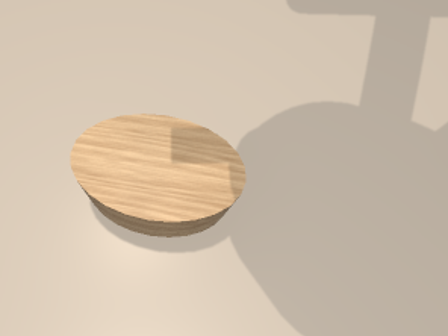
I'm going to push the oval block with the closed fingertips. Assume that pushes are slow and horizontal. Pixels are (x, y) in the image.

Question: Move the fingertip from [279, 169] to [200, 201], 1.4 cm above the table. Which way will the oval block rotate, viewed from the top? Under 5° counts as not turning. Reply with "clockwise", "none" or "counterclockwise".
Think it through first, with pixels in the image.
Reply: In the image, it goes mostly left.
The center of mass is at [157, 182].
The push's line passes below the center of mass.
Pushing left, below the center of mass, turns it clockwise.
Answer: clockwise
